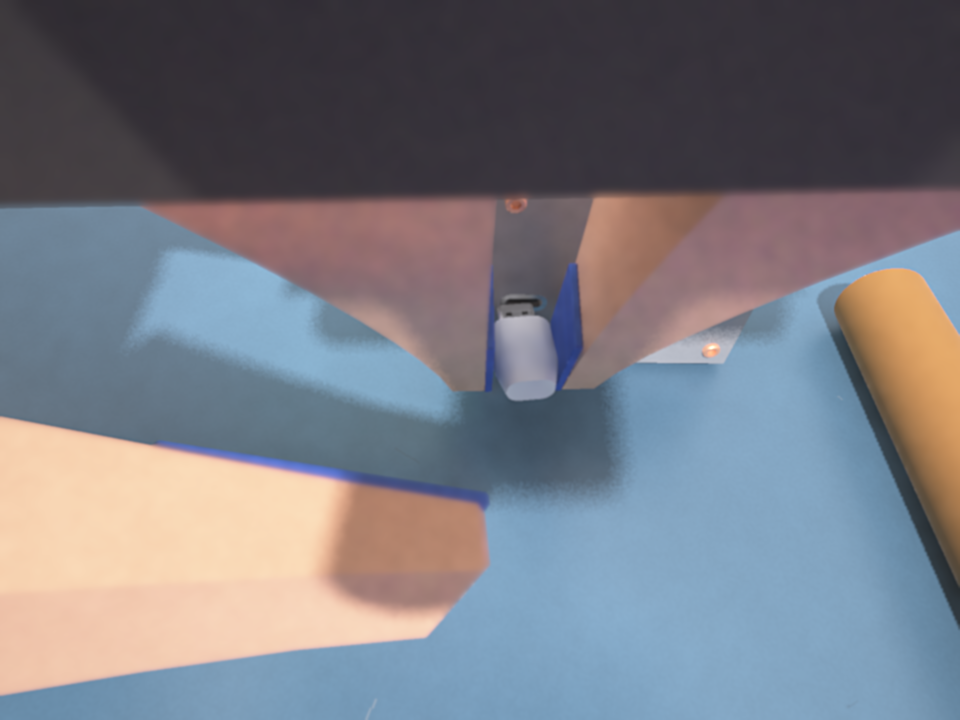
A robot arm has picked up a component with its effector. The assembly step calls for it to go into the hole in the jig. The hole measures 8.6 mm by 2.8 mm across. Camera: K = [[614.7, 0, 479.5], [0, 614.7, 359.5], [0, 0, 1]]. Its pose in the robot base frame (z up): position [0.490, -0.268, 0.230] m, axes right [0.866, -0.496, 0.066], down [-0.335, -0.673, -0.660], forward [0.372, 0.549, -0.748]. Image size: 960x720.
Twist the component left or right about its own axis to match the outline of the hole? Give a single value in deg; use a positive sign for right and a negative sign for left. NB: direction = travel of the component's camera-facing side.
+4
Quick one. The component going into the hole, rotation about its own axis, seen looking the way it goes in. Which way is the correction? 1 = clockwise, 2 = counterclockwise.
1
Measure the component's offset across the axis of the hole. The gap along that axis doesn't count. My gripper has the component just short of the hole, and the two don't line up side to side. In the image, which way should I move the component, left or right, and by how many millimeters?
Right, 2.1 mm
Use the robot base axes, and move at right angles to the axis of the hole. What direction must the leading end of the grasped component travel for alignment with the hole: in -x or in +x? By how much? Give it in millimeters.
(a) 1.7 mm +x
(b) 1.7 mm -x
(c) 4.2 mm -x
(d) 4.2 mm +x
a
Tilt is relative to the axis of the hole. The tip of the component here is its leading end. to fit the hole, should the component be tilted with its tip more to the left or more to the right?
right
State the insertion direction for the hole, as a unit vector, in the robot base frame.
[0.46, 0.89, 0.00]
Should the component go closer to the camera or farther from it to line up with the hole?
Closer
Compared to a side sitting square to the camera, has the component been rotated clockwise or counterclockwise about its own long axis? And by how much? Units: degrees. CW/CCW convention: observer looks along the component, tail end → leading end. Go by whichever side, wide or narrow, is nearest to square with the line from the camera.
clockwise, 10°
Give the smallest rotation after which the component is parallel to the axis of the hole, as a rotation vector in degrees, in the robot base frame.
[0, 0, -3]
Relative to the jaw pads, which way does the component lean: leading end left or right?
left
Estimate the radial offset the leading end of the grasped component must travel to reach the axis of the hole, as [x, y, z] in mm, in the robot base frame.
[1.7, -0.9, 1.1]
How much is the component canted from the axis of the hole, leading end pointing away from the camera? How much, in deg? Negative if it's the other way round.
-1
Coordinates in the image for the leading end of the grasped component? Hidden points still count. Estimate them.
(514, 307)
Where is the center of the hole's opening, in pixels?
(523, 302)
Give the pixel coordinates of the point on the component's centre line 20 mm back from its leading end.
(527, 373)
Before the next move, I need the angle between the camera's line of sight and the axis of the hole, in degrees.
44°
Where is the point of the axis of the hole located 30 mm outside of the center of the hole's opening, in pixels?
(537, 407)
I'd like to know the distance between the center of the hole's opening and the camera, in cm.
14.3 cm
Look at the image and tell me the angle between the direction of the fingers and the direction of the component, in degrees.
66°
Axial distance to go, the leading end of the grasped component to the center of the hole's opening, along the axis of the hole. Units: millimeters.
0.4 mm
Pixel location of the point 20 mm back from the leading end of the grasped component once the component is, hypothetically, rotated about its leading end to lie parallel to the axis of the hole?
(522, 373)
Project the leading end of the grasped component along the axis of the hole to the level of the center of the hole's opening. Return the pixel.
(514, 306)
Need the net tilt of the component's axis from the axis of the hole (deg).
3°
